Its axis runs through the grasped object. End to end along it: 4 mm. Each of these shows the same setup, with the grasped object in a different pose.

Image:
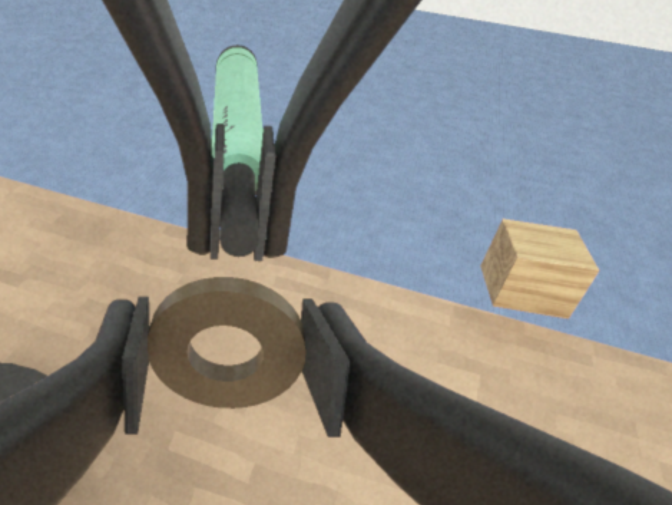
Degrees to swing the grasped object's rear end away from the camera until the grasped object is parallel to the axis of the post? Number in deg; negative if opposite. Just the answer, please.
+1

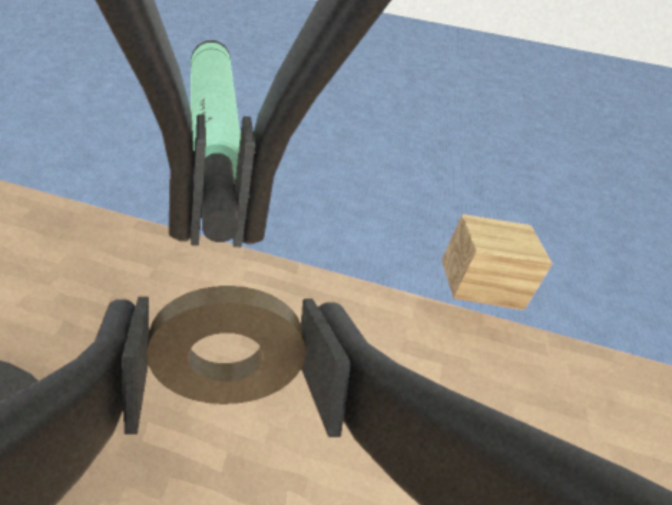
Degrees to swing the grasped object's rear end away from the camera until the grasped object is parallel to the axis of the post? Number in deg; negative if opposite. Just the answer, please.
-6

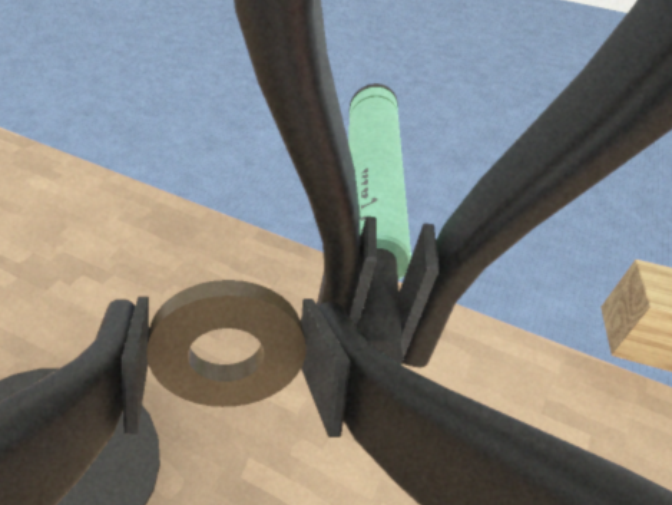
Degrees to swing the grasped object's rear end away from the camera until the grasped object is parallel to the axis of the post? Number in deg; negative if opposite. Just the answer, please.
0

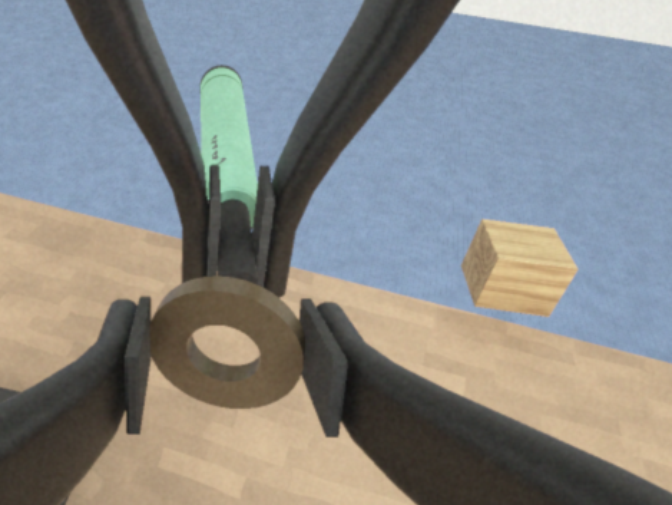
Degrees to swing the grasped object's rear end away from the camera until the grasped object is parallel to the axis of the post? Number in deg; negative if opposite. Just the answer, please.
+2

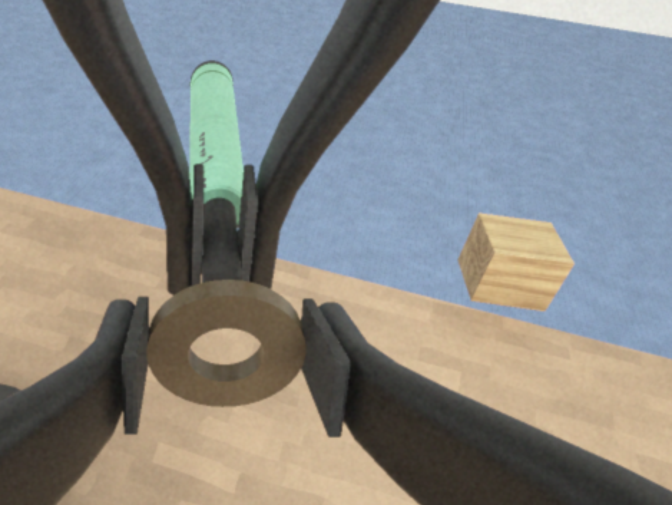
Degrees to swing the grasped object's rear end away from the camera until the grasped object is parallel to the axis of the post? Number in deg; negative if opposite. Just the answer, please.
0

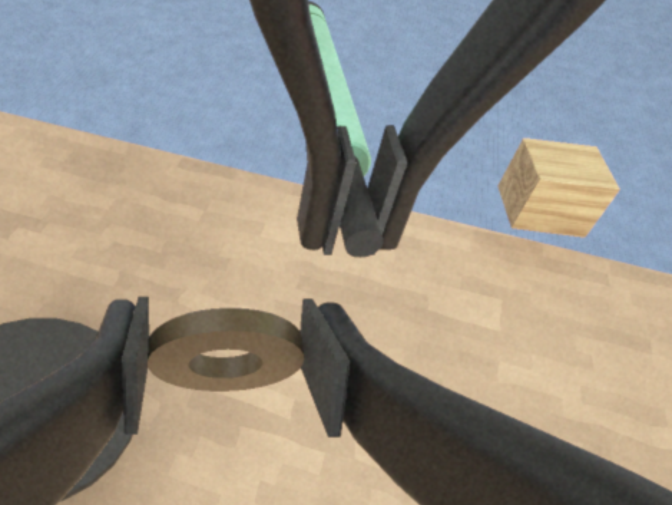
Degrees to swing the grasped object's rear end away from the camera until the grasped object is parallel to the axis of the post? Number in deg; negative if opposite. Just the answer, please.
-13

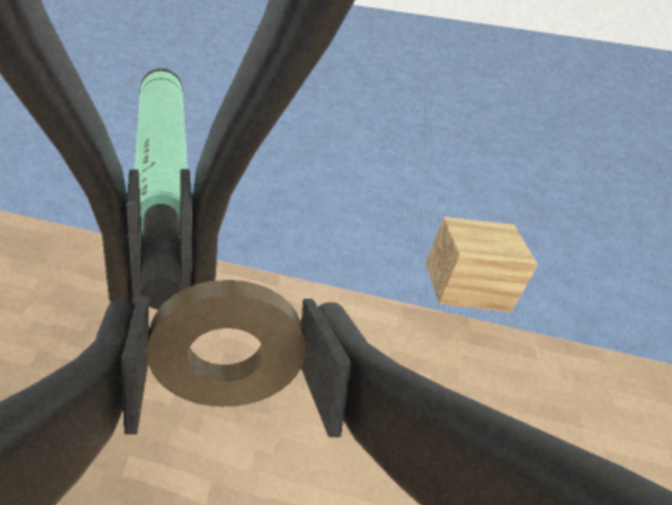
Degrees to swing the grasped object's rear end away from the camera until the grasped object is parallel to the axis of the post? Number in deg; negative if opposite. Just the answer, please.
-1

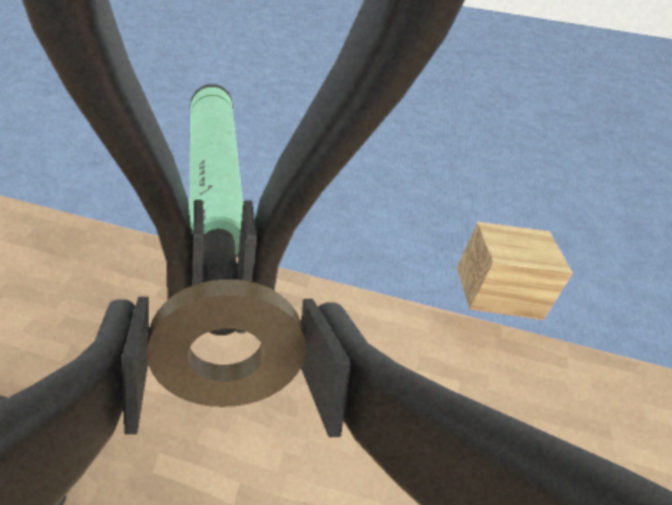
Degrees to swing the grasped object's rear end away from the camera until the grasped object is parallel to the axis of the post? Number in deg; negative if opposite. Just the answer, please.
0
